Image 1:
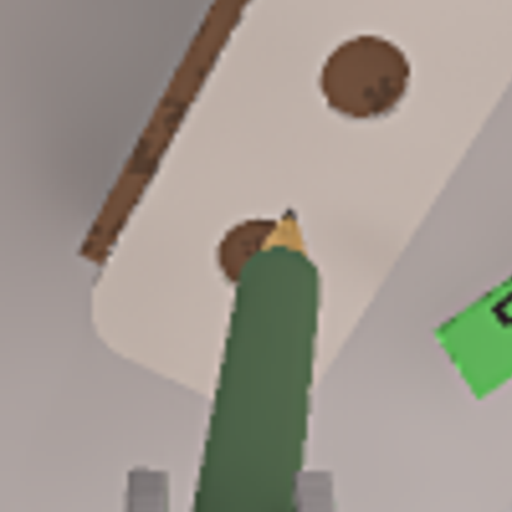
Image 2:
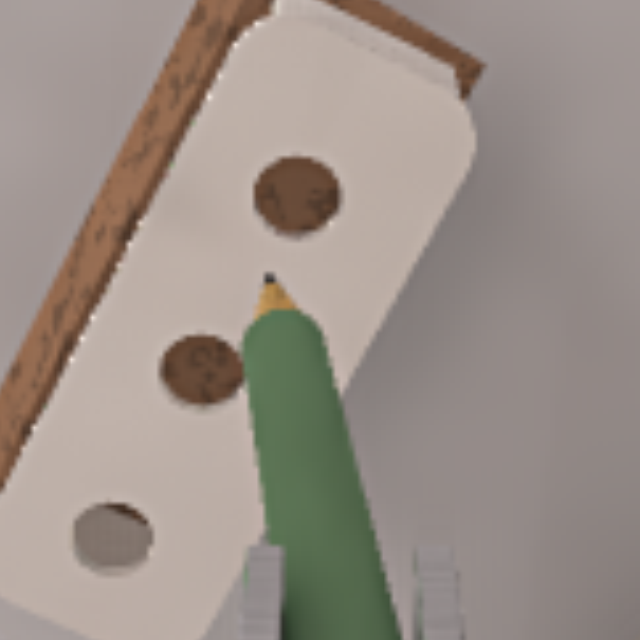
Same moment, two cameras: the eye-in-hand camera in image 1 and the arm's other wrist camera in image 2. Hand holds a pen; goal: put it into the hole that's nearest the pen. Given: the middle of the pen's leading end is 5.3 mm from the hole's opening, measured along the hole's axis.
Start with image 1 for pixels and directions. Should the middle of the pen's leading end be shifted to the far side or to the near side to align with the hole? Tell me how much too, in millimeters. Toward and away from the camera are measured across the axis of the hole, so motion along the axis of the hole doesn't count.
8.1 mm to the far side
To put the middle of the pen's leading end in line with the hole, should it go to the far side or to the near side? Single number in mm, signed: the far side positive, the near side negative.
8.1
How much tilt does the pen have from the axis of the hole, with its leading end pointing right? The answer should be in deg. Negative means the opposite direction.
6
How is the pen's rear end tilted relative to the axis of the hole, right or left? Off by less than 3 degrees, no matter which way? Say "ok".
left
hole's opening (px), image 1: (259, 258)
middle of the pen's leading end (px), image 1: (290, 212)
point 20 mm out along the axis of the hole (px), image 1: (265, 324)
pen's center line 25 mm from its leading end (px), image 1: (278, 293)
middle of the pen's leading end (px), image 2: (269, 277)
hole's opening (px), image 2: (297, 198)
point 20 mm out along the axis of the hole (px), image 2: (293, 251)
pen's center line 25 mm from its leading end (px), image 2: (285, 355)
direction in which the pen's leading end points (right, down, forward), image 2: [-0.10, -0.30, 0.95]
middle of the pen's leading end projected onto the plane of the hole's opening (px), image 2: (270, 262)
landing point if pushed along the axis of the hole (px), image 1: (288, 196)
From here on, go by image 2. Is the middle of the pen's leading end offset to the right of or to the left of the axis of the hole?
left
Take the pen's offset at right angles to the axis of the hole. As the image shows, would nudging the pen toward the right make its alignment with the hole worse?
No
